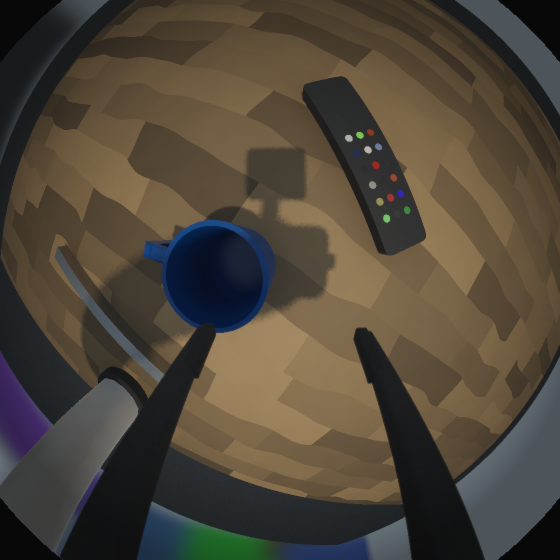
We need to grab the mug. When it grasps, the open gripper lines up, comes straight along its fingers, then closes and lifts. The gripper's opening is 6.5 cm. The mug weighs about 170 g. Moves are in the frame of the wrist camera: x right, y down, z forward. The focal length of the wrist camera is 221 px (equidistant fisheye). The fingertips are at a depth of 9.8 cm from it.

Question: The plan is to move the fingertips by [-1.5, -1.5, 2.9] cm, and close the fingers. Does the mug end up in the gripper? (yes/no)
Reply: no
